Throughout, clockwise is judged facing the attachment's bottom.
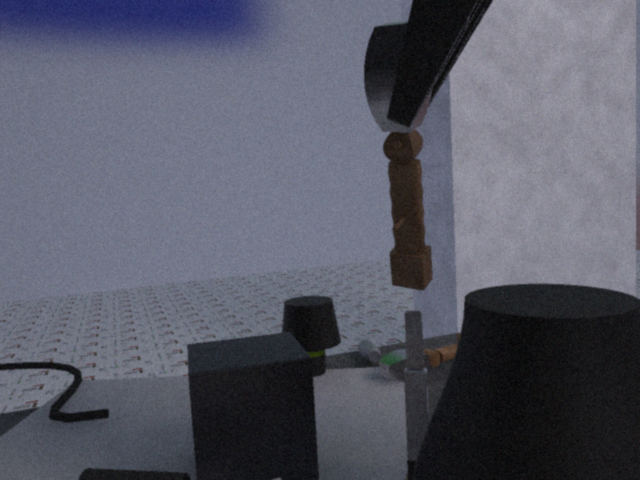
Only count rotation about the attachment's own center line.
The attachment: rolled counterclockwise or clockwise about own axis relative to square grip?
counterclockwise
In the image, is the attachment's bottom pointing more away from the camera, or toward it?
away
